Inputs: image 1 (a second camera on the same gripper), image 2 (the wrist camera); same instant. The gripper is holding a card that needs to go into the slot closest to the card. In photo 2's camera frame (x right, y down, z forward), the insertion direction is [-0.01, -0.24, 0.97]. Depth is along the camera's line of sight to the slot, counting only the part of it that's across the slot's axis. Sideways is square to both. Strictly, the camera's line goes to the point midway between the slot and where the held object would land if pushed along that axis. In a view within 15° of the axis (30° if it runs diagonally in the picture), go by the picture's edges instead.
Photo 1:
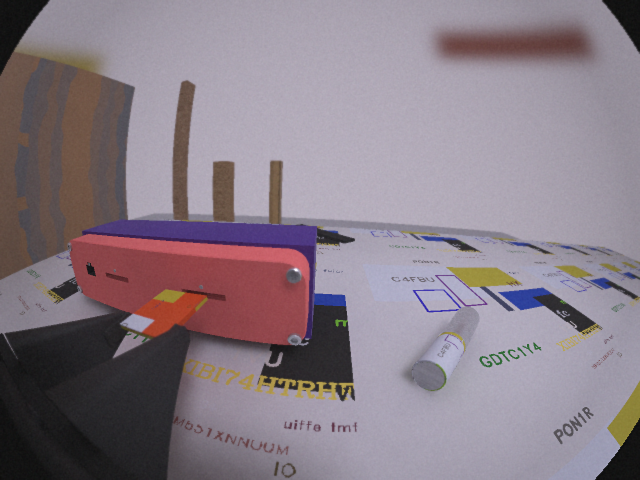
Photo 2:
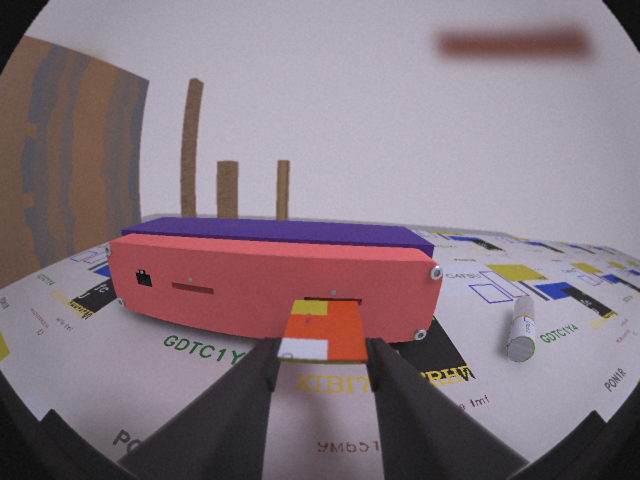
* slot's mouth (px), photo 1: [202, 295]
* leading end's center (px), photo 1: [185, 294]
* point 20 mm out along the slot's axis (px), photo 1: [181, 316]
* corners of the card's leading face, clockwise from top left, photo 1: [166, 289], [206, 295], [207, 299], [167, 293]
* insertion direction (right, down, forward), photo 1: [-0.01, -0.24, 0.97]
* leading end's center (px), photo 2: [326, 302]
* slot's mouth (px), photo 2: [332, 301]
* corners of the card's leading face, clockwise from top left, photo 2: [295, 299], [357, 300], [357, 305], [295, 304]
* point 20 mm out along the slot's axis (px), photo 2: [335, 329]
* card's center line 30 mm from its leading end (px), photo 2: [322, 357]
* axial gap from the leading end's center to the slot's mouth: 9.5 mm
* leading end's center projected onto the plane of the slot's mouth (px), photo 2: [325, 291]
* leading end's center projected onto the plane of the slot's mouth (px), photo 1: [195, 285]
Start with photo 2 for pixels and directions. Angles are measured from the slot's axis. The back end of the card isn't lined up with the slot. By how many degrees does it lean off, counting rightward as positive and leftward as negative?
-2°
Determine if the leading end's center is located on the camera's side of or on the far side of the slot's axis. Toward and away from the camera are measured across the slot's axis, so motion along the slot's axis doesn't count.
camera's side
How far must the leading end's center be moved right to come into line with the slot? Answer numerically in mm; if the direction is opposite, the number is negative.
2.8
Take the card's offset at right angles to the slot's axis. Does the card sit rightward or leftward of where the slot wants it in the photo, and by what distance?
Leftward, 2.8 mm
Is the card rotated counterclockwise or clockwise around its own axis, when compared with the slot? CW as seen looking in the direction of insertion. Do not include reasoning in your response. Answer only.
counterclockwise
